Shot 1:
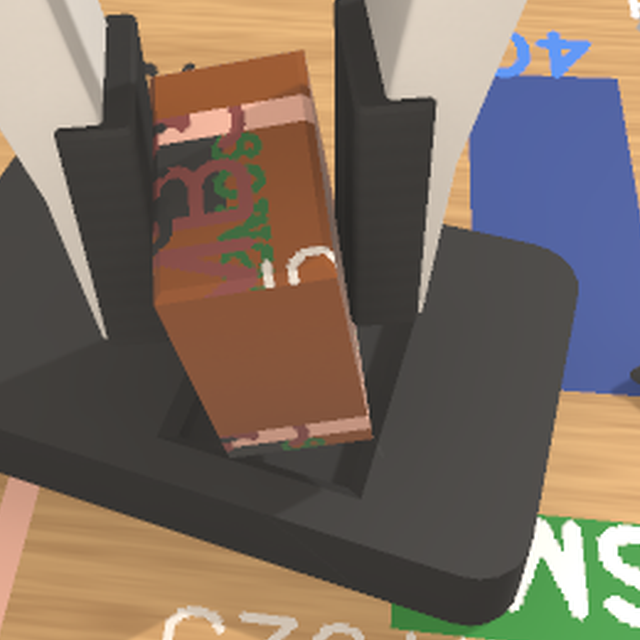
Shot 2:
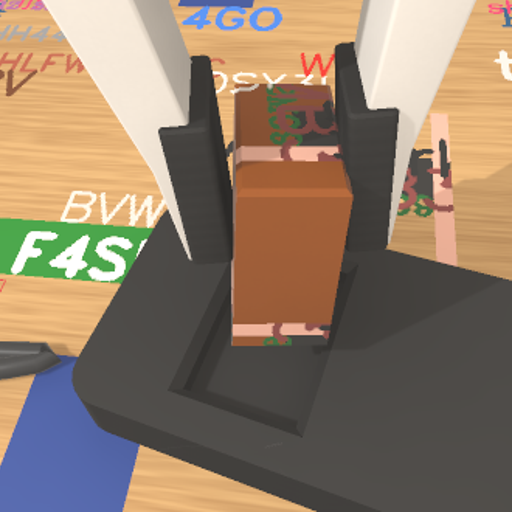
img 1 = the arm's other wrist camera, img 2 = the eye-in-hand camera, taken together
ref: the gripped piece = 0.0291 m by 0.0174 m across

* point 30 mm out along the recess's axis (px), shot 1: [297, 195]
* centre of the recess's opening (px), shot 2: [269, 323]
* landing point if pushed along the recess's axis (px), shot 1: [291, 372]

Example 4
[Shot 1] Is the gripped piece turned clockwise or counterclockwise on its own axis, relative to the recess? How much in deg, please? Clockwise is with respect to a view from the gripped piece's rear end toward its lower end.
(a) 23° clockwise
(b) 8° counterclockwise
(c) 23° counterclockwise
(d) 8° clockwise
c
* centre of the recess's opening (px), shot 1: [302, 343]

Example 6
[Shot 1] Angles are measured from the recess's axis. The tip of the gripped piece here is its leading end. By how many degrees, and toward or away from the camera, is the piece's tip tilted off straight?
7 degrees, away from the camera.

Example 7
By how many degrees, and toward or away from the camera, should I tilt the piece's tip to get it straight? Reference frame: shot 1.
7 degrees, toward the camera.
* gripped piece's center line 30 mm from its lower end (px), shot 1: [248, 214]
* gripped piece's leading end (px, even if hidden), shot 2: [275, 285]

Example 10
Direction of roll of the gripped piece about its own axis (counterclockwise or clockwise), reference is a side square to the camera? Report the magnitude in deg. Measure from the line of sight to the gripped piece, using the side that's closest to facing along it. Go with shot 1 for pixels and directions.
clockwise, 10°
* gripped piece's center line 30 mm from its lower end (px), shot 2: [284, 173]
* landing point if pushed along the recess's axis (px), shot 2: [277, 302]
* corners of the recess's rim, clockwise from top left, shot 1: [264, 231], [416, 267], [349, 480], [176, 428]
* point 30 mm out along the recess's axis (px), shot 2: [256, 234]

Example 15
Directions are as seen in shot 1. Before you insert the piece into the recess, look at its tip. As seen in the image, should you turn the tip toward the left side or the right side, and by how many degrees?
The left side, 7 degrees
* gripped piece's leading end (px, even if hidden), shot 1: [289, 343]

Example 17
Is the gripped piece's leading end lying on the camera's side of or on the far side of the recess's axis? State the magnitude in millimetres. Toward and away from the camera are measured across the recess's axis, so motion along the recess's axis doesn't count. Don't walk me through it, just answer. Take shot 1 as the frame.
camera's side, 4.6 mm

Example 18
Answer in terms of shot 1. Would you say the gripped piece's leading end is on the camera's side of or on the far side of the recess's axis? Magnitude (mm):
camera's side, 4.6 mm
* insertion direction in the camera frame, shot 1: [0.07, 0.70, 0.71]
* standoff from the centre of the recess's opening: 6.7 mm
